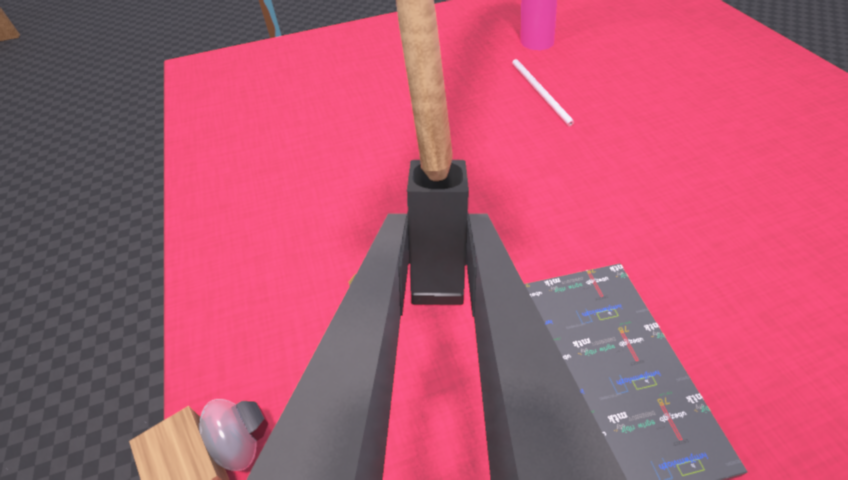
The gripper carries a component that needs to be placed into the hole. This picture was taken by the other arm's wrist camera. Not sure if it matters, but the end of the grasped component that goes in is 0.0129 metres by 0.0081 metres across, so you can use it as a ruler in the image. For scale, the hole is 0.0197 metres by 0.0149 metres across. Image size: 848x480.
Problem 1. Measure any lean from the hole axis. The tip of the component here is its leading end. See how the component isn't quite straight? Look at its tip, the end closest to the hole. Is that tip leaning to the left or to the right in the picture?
Right

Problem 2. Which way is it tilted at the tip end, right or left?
right

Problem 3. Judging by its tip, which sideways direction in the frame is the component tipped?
Right

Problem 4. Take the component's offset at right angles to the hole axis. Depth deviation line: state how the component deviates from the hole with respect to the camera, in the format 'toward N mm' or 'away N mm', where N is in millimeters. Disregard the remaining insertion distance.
toward 6.4 mm

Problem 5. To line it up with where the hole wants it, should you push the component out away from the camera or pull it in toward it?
Push out

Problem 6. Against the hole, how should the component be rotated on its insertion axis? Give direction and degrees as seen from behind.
Anticlockwise 9°
